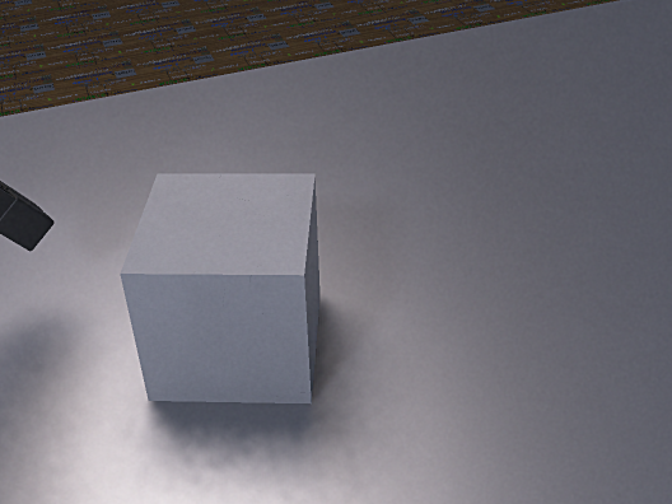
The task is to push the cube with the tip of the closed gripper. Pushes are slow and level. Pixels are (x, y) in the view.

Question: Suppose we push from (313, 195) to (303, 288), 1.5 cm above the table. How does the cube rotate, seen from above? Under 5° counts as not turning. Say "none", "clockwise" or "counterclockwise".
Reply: clockwise
